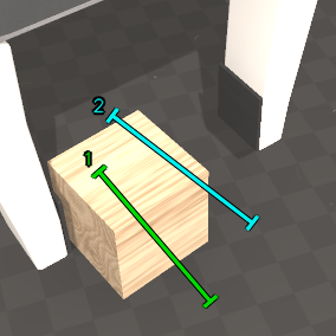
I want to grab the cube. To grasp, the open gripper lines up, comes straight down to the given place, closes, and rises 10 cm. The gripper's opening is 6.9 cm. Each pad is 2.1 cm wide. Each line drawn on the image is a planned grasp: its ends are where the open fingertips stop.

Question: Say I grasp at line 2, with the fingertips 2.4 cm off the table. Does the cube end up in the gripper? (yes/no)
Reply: yes
